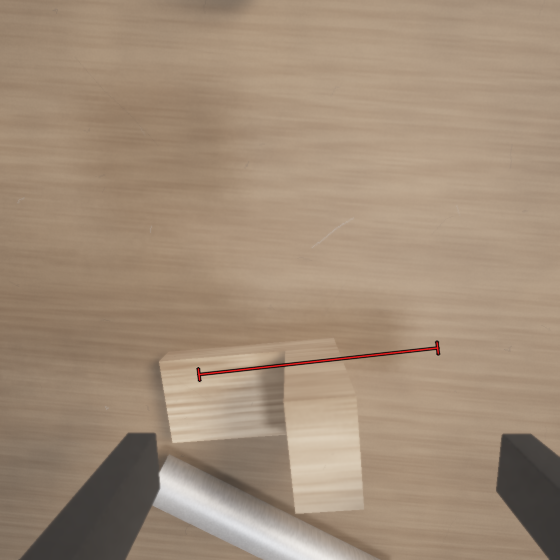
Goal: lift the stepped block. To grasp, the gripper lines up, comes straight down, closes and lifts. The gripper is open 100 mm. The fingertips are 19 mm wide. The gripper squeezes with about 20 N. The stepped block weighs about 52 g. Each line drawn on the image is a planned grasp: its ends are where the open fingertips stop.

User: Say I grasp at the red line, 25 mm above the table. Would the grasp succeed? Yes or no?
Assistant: Yes
